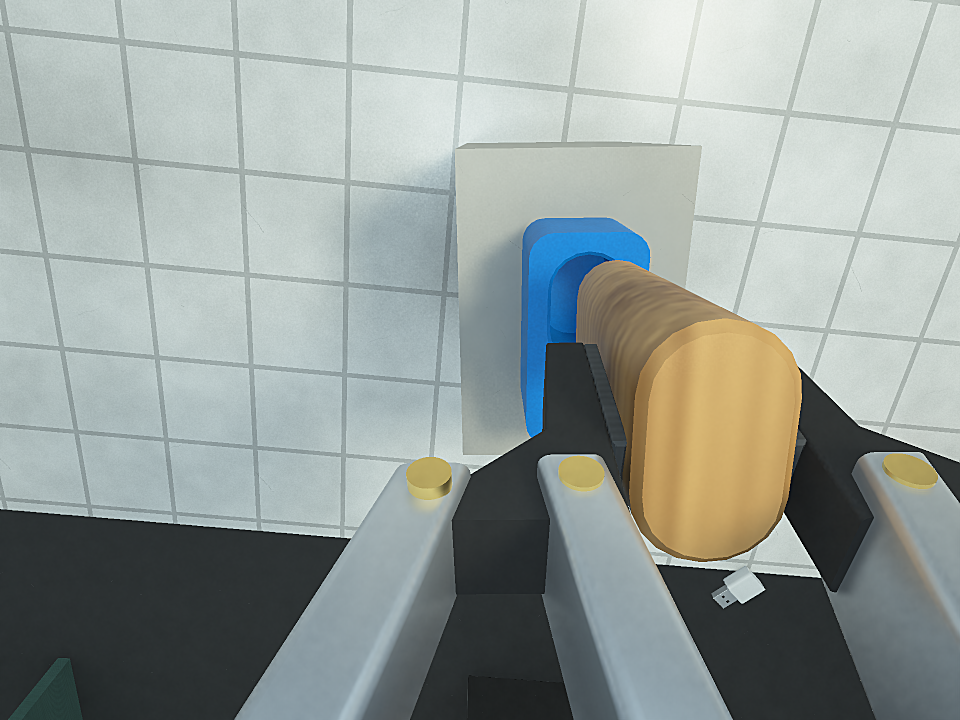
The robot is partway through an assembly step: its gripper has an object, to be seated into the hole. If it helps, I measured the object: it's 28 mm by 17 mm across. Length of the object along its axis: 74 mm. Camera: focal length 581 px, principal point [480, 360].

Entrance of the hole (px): [586, 310]
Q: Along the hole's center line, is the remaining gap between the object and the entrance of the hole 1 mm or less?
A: No
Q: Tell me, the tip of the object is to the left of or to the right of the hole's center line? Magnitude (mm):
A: 1.3 mm right
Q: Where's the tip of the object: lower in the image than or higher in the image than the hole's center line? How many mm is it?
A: 5.4 mm higher
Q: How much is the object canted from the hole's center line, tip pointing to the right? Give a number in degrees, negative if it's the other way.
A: 4
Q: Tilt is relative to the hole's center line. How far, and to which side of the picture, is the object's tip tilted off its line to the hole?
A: 4° to the right
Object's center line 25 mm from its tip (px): [633, 346]
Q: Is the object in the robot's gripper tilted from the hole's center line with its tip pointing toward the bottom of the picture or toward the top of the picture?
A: Down
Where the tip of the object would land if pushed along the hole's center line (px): [593, 291]
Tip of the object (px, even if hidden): [613, 321]
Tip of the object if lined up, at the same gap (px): [606, 343]
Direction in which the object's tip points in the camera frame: [0.08, -0.25, 0.97]
